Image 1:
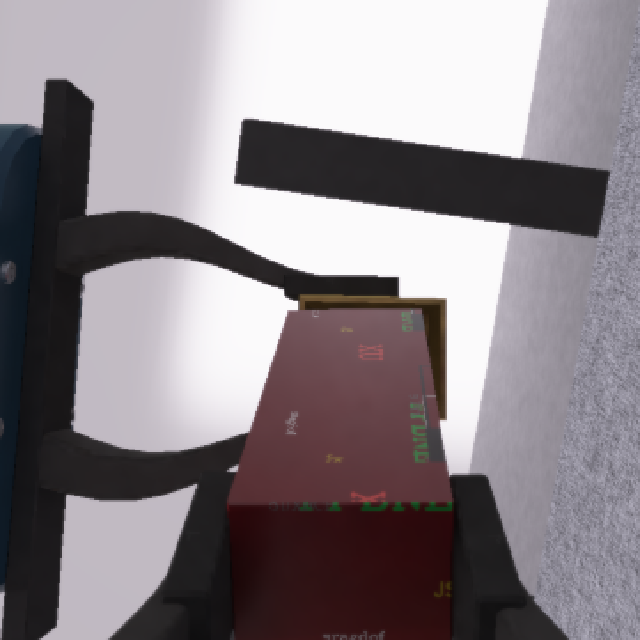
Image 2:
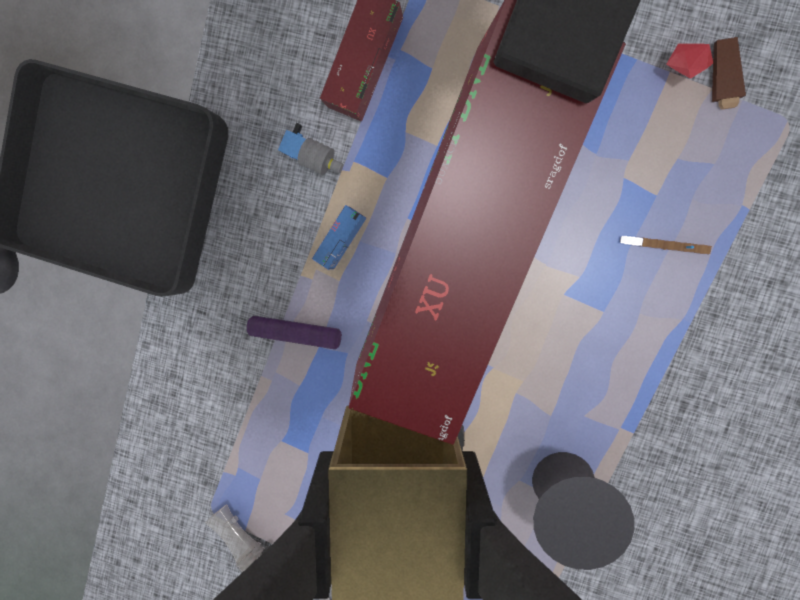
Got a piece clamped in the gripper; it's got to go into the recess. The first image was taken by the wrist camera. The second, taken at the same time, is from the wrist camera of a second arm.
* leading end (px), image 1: (355, 358)
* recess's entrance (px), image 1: (371, 357)
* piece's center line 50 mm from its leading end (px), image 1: (348, 475)
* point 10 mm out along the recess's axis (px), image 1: (371, 357)
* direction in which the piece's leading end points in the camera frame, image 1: [0.03, -0.20, 0.98]
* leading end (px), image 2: (398, 400)
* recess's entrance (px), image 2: (397, 431)
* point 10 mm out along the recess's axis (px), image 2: (397, 389)
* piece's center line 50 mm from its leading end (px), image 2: (488, 178)
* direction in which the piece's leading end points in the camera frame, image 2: [-0.36, 0.92, 0.16]
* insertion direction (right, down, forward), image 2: [0.00, 0.99, 0.17]
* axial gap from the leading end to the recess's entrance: 9 mm
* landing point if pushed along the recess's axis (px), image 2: (398, 438)
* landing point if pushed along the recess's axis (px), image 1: (356, 358)
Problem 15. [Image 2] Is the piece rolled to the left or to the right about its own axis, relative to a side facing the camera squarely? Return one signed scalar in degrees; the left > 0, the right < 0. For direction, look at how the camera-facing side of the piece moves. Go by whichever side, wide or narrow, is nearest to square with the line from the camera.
-10
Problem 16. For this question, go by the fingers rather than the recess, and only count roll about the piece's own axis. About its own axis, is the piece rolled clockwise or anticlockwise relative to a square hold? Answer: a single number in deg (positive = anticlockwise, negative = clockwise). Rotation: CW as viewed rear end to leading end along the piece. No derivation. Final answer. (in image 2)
2
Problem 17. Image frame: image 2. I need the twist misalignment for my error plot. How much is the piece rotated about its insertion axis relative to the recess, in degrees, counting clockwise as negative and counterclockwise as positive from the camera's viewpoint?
2°
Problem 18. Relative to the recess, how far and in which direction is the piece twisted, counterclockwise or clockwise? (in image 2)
It's twisted 2° counterclockwise.
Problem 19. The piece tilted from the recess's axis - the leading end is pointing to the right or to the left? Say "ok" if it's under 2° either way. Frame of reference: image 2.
left
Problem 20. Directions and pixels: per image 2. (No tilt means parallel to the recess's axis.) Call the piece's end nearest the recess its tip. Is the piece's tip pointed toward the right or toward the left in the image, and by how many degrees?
Toward the left, 21°
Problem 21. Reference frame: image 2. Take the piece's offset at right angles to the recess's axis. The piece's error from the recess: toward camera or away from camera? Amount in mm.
Toward camera, 3 mm.
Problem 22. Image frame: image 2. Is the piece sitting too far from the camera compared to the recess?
No
